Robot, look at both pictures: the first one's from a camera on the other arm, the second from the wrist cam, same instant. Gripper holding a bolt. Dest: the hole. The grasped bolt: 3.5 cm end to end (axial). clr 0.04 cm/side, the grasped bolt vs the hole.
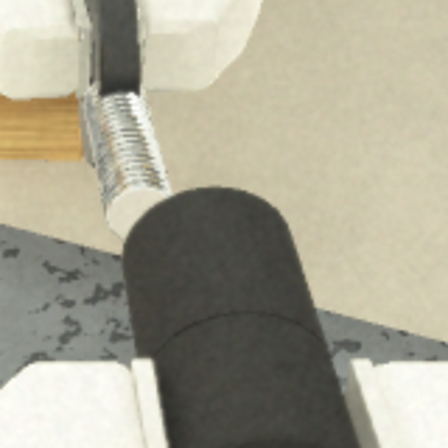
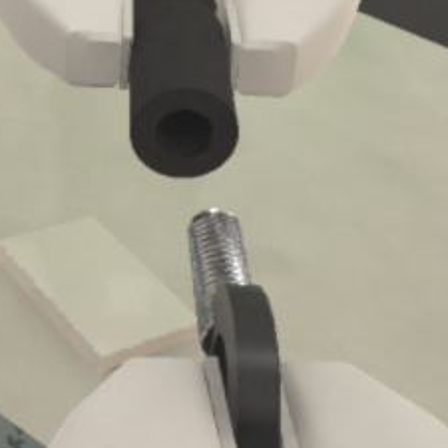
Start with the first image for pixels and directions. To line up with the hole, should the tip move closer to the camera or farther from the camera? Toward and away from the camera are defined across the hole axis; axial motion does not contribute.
Closer
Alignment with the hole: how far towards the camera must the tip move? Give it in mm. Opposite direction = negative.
+4.1
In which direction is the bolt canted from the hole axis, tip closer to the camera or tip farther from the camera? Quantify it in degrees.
0 degrees
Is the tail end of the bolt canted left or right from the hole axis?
Left
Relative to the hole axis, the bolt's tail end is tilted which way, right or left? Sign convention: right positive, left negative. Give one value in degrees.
-2
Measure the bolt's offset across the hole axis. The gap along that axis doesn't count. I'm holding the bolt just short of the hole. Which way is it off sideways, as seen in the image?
Left.
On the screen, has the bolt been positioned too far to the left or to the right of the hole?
It has been positioned too far to the left.
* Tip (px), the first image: (141, 215)
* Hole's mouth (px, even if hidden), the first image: (207, 254)
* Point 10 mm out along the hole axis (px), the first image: (187, 174)
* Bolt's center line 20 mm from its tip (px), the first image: (111, 86)
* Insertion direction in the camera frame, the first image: [0.00, 0.51, -0.86]
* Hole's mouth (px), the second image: (184, 134)
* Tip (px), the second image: (213, 228)
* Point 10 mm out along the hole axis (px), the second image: (187, 184)
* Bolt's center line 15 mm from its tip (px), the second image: (227, 324)
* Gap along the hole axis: 11.0 mm
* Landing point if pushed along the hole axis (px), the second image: (207, 170)
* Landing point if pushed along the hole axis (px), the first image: (158, 305)
